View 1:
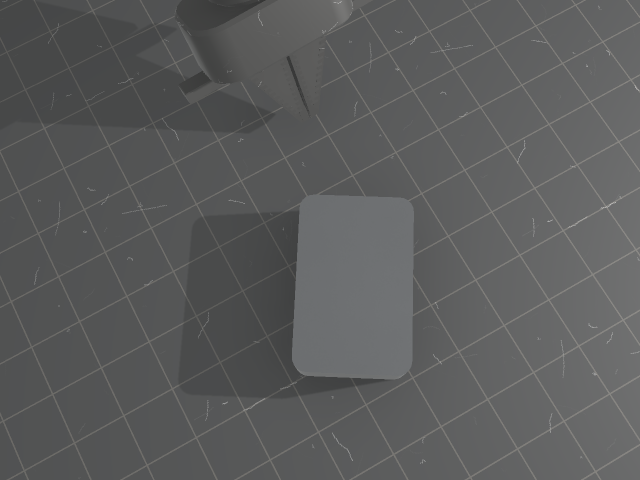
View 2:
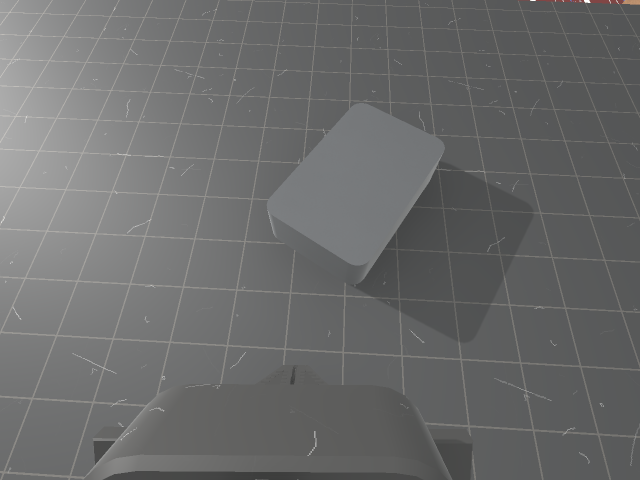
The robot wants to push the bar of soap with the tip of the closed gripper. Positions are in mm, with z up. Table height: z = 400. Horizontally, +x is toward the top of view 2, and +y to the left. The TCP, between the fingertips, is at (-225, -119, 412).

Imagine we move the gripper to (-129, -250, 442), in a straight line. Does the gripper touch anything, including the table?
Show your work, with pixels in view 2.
Path of the gripper's tip: (295, 373) to (577, 147)
Height above the table: 12 mm to 42 mm
Nothing is in the way.
Answer: No

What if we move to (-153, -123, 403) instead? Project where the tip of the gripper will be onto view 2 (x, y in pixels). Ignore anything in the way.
(309, 232)

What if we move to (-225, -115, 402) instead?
(288, 374)
